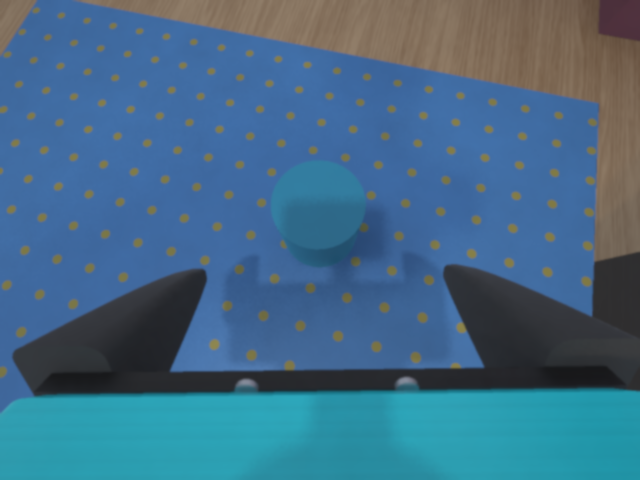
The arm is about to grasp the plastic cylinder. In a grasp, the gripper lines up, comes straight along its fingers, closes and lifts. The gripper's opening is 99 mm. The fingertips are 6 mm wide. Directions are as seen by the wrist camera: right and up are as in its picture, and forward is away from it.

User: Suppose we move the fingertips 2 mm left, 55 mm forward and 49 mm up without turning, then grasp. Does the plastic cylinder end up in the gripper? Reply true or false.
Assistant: false
